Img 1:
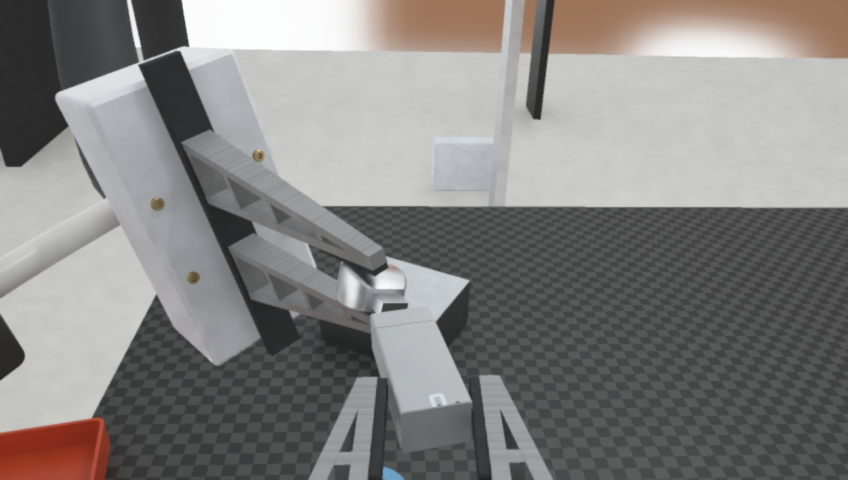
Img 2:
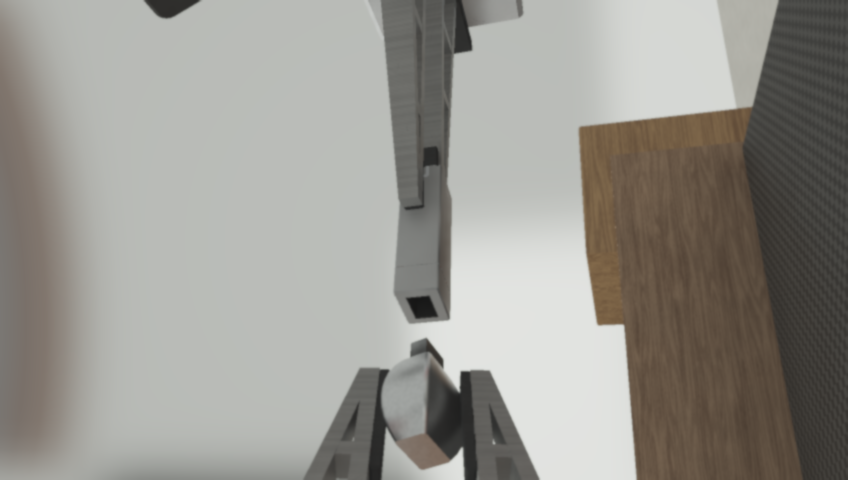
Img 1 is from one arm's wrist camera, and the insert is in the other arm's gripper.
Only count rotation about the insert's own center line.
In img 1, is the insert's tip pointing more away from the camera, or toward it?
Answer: Toward

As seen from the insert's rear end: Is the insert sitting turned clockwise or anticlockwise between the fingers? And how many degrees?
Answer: 30 deg anticlockwise

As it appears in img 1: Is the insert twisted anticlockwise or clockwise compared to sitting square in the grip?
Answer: Clockwise

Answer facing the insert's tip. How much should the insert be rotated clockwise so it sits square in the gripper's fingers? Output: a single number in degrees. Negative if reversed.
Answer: -30
